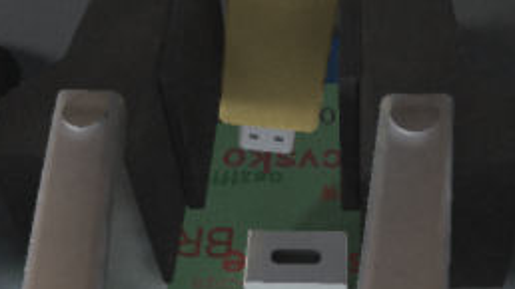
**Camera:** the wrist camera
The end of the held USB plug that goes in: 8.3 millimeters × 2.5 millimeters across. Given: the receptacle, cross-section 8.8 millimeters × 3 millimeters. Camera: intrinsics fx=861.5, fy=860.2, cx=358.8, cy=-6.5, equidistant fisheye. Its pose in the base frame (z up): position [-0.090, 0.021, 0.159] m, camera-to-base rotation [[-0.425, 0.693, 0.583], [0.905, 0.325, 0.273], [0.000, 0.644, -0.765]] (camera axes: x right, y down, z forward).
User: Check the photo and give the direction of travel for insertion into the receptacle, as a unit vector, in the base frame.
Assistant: [0.91, 0.42, 0.00]
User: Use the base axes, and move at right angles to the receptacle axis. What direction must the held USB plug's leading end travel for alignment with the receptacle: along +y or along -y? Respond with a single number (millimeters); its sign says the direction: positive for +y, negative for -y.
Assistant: 2.8
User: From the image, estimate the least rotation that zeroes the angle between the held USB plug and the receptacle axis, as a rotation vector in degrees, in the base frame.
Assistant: [0, 0, 9]
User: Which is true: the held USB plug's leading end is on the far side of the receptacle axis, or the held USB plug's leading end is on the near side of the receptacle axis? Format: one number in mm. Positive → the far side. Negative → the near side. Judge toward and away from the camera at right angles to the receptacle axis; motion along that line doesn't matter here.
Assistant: 2.4
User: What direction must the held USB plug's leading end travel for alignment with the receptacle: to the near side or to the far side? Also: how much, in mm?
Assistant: 2.4 mm to the near side
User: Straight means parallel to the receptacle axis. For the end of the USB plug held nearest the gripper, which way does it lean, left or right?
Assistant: right
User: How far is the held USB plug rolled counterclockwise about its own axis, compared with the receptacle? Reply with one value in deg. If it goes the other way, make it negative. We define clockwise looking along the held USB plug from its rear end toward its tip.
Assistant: 0.0
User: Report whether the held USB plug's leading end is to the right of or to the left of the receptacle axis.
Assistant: Left
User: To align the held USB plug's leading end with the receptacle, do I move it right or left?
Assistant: Right
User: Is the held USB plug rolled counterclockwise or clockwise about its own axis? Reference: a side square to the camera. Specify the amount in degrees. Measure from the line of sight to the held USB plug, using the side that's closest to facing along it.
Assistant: 0.6 deg counterclockwise
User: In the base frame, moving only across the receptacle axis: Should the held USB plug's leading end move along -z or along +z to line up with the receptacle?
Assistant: +z
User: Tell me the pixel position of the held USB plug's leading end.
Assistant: [265, 145]
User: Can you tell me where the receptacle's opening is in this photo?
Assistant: [295, 256]
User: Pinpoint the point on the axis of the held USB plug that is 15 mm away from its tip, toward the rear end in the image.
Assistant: [273, 76]
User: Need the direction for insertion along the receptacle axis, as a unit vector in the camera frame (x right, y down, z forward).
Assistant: [0.00, 0.77, 0.64]
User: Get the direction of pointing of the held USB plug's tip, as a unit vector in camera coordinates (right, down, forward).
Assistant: [-0.15, 0.76, 0.64]
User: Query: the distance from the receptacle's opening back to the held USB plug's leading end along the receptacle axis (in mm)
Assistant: 27.7
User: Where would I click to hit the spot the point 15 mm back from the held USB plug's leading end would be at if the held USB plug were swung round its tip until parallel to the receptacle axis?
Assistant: [257, 75]
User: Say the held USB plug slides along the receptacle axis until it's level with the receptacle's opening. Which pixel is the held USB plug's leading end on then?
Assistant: [278, 247]
